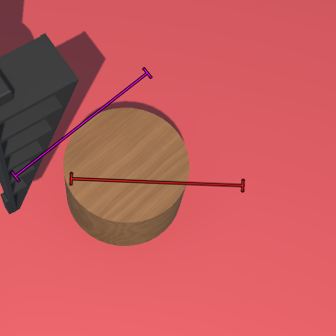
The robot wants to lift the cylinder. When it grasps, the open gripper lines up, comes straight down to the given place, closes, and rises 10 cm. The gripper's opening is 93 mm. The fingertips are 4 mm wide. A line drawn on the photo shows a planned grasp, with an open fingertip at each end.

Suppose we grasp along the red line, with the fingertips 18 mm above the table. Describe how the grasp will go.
A finger hits the cylinder on the way in.
